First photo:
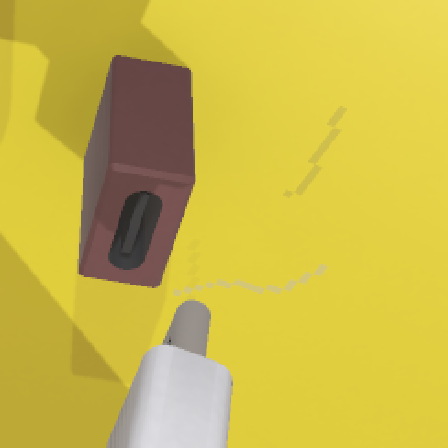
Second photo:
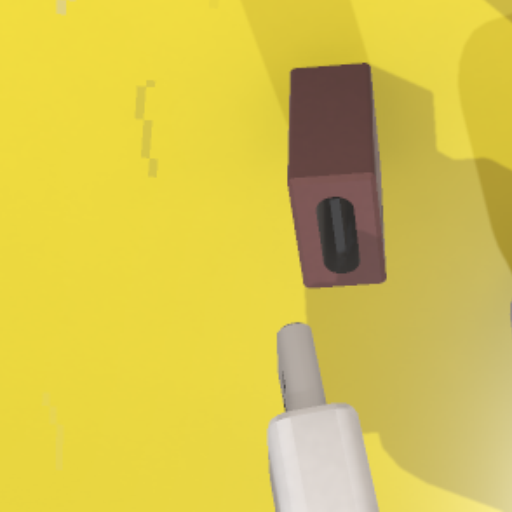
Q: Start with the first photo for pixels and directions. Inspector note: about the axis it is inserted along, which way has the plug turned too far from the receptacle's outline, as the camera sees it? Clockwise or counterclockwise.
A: clockwise
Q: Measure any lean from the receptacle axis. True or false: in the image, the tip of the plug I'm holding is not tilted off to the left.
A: True
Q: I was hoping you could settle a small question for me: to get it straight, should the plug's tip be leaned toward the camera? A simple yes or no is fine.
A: Yes
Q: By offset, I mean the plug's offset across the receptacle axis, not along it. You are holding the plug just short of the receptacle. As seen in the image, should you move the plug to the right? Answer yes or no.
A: No
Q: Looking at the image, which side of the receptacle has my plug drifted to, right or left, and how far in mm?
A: Right, 3 mm
